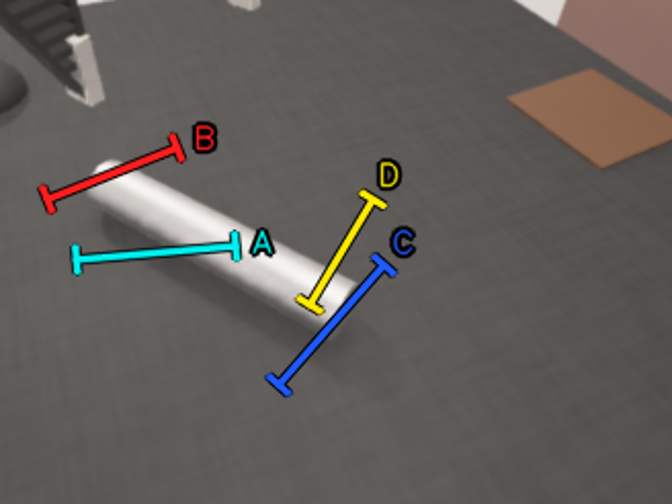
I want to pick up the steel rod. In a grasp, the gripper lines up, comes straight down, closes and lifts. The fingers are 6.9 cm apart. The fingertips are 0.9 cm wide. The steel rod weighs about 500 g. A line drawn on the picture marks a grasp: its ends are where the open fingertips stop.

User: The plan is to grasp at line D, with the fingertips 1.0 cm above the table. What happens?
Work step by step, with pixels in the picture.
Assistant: Open fingertips: (309, 304) and (373, 199)
Way in: a finger hits the steel rod at (322, 290).
Answer: A finger hits the steel rod on the way in.
